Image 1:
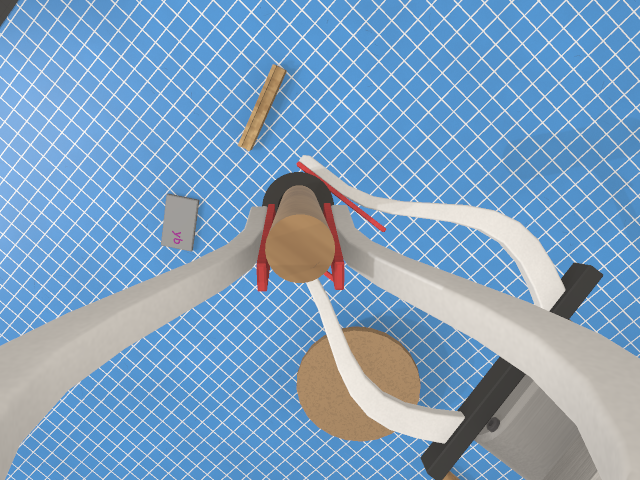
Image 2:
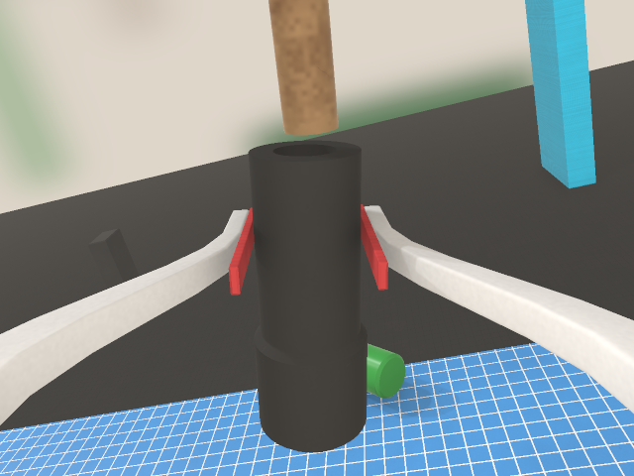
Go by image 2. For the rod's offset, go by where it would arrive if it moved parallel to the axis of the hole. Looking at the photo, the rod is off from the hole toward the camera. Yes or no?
No
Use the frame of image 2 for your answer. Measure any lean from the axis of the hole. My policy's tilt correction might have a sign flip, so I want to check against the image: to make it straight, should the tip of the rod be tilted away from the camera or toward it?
The tip should be tilted toward the camera.
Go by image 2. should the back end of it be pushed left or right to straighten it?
right
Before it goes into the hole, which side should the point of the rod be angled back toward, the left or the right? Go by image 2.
It should be angled back toward the left.
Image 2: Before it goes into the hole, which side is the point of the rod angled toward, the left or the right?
It's angled toward the right.
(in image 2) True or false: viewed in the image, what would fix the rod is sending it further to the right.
False
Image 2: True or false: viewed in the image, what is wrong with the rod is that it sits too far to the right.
True
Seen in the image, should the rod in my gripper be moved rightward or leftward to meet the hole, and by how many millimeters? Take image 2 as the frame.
Leftward, 1.4 mm
